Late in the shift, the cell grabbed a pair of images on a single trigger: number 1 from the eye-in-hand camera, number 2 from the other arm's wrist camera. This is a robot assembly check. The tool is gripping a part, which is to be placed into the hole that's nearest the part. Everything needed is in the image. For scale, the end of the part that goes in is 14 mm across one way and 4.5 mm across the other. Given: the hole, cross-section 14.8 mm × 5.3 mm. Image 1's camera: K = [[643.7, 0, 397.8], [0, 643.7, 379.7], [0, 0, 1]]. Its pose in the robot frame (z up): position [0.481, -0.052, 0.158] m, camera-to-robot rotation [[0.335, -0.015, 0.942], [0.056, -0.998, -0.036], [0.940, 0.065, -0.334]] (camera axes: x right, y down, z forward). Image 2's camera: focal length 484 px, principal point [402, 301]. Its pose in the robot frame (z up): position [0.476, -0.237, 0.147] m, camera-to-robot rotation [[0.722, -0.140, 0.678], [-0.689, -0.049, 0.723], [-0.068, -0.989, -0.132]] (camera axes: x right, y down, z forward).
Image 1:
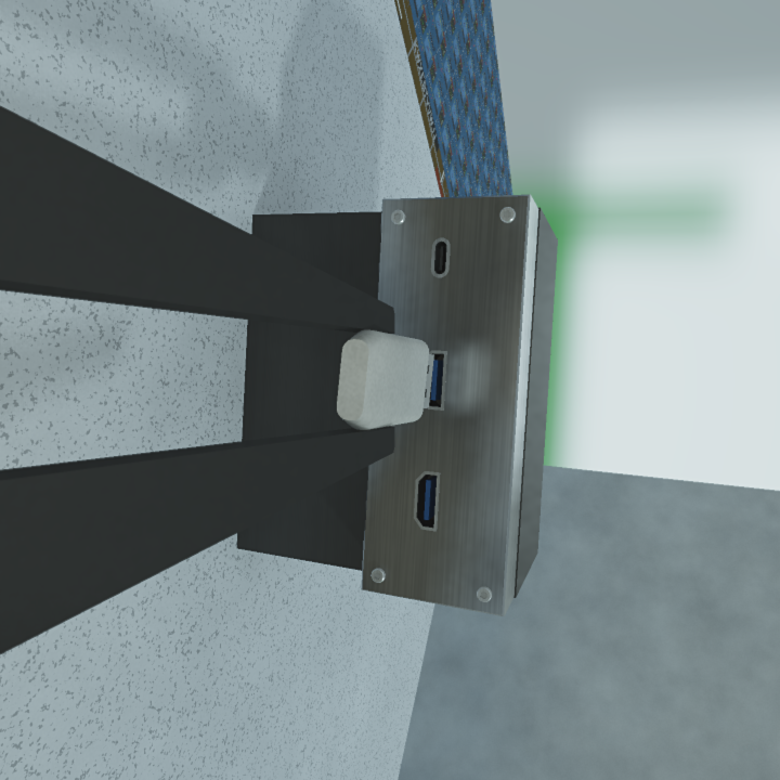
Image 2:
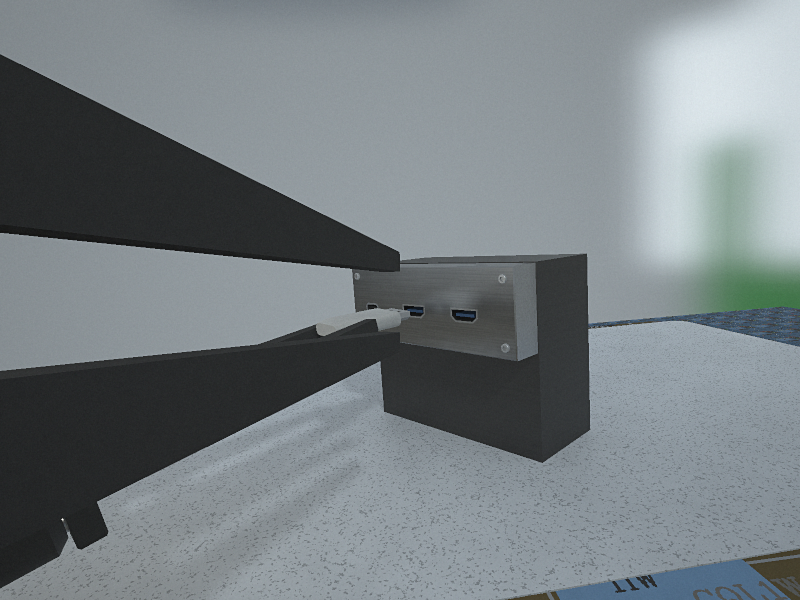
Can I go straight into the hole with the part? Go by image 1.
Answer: No. Turn the part 2° counterclockwise, as seen from its rear end. Then slide it straight in.
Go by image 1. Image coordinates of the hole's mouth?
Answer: [433, 380]
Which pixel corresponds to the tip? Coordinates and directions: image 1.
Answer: [423, 380]
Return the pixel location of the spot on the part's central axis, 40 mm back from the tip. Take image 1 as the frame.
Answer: [364, 380]
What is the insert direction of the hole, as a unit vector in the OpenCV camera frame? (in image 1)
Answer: [0.34, -0.01, 0.94]
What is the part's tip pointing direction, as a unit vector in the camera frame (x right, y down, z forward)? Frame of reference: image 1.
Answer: [0.34, 0.00, 0.94]
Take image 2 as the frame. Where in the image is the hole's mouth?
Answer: [413, 311]
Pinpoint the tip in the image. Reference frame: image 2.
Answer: [401, 313]
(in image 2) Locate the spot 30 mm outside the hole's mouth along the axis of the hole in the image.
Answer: [369, 320]
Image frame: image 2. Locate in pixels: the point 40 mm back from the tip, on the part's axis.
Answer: [336, 328]
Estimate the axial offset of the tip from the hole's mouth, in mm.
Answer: 9.2 mm
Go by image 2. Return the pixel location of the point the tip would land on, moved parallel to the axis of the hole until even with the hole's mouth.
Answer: [413, 311]
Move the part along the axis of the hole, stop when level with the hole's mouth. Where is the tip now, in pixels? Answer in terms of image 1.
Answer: [433, 380]
